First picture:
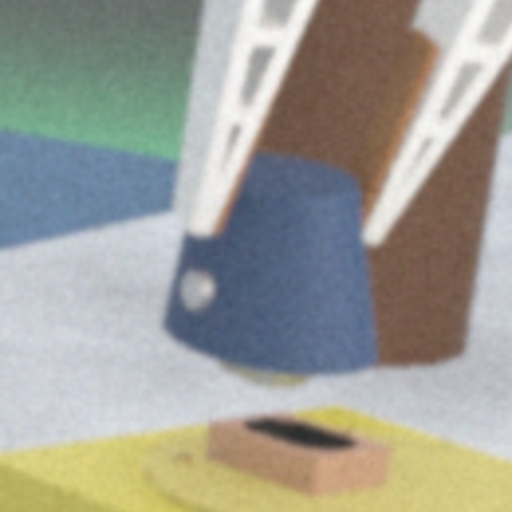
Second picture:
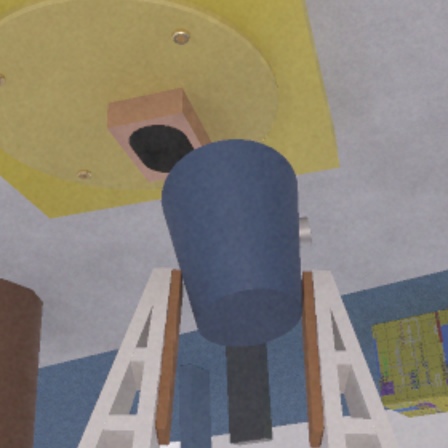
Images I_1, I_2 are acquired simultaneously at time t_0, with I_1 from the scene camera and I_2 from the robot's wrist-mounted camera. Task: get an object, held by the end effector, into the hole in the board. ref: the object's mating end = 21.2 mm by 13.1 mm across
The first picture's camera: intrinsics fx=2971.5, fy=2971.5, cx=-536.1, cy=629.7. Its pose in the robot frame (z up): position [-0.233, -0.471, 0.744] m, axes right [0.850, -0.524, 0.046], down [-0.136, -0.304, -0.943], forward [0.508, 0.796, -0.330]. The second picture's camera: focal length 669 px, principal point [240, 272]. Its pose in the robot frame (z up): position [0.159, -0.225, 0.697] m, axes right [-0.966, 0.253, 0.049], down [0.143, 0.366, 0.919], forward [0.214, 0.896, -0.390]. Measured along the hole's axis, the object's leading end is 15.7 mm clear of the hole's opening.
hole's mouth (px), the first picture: [300, 434]
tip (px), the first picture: [265, 372]
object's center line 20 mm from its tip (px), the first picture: [271, 271]
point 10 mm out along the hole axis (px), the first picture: [307, 385]
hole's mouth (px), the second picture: [164, 150]
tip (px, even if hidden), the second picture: [226, 177]
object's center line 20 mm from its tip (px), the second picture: [238, 247]
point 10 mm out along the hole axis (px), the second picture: [164, 181]
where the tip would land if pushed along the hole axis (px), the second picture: [224, 125]
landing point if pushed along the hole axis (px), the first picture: [254, 451]

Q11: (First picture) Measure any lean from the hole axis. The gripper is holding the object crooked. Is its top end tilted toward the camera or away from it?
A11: toward

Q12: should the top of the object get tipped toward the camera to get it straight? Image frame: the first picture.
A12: no

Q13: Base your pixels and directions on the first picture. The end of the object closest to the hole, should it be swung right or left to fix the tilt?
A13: It should be swung left.

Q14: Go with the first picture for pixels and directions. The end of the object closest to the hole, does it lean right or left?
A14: It leans right.

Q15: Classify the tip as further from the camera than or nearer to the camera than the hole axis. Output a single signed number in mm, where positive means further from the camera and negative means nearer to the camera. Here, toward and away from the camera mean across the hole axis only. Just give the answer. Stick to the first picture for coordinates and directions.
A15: -18

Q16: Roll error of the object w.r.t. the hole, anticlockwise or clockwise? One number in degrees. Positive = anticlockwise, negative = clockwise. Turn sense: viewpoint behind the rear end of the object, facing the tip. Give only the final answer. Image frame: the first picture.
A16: -12
